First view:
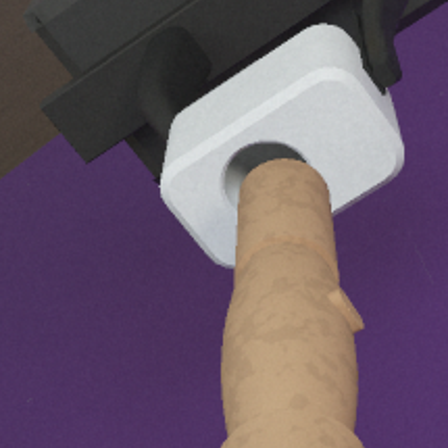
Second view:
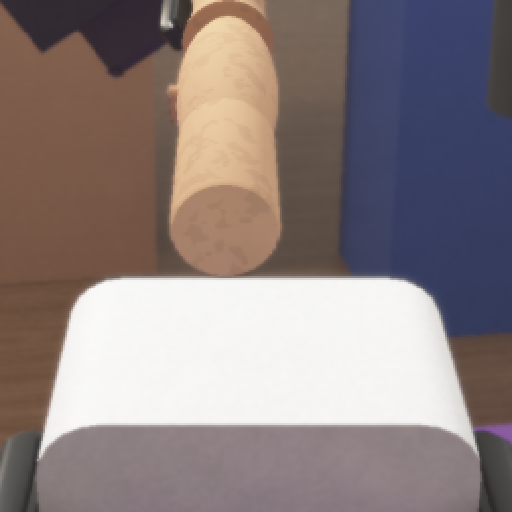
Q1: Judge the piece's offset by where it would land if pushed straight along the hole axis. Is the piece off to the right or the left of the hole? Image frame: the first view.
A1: It's off to the right.

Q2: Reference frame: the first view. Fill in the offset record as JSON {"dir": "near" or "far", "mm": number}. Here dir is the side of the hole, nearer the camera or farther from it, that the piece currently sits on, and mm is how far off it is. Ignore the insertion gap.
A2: {"dir": "near", "mm": 7}

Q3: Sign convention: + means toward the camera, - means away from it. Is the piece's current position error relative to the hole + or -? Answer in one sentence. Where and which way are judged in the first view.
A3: The error is +.

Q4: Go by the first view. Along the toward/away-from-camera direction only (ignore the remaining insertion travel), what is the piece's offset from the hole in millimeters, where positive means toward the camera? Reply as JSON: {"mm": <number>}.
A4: {"mm": 7}
